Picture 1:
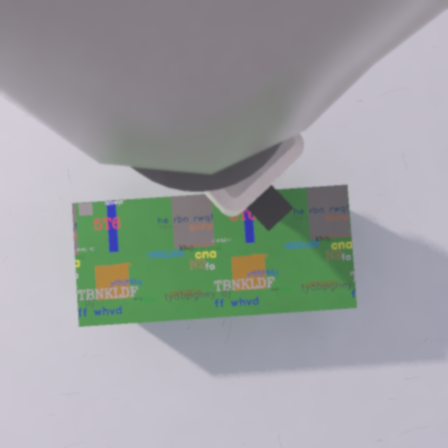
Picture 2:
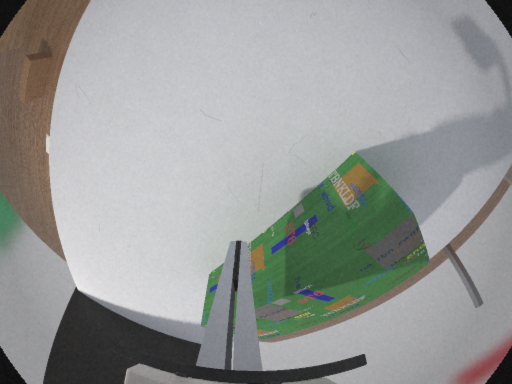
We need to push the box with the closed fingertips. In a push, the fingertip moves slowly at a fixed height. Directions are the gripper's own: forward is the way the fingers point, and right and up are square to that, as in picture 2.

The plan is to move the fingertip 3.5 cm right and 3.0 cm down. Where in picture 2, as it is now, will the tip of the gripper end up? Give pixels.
(288, 270)

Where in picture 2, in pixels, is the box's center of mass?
(302, 278)

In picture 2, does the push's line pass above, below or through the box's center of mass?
Through it

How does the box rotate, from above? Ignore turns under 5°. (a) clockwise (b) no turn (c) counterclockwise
b
